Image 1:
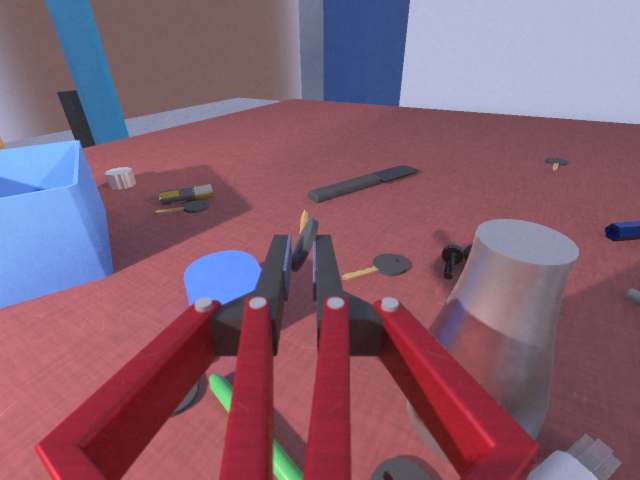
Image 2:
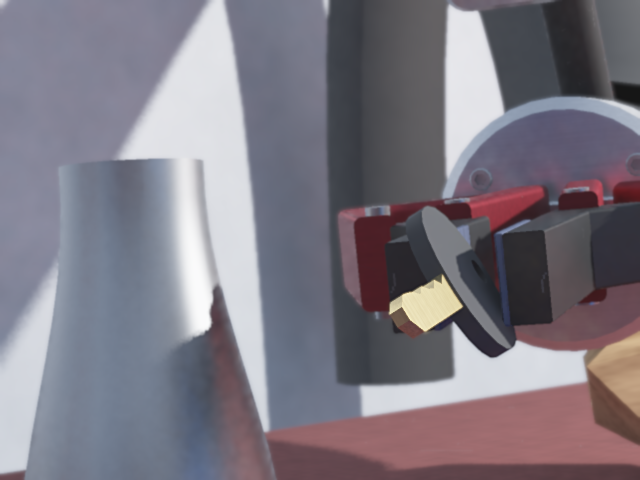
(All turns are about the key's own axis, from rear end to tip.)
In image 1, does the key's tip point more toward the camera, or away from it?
away

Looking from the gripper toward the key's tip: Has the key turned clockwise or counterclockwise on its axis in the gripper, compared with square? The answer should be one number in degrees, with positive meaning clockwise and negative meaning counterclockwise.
+27

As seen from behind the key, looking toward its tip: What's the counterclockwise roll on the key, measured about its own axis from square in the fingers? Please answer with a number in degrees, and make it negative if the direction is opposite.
-27

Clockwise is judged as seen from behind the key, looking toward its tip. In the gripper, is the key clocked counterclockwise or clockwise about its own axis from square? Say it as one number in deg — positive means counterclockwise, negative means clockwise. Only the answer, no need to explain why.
-27
